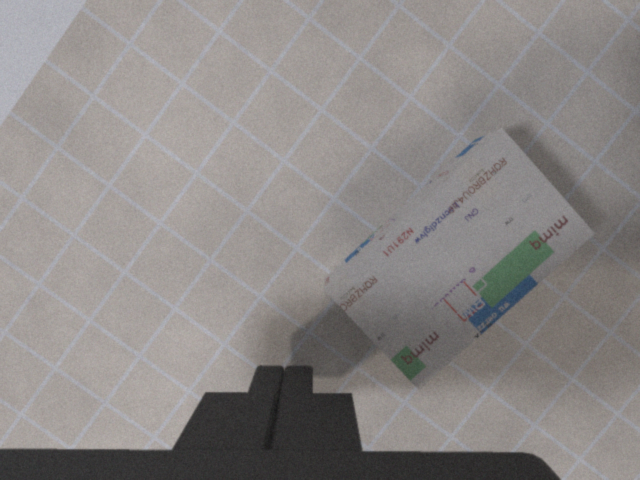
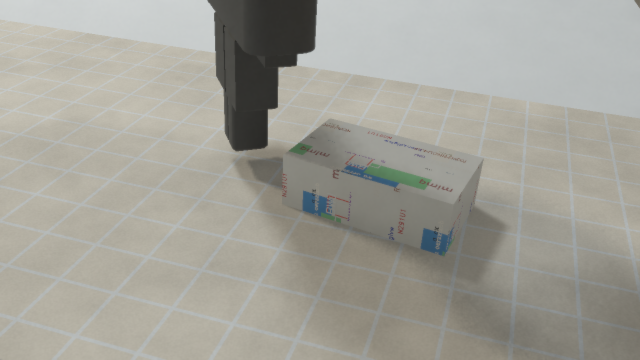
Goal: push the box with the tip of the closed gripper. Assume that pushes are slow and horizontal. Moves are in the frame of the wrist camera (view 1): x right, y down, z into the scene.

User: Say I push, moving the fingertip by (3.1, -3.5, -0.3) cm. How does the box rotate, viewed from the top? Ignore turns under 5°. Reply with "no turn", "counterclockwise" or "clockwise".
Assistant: clockwise
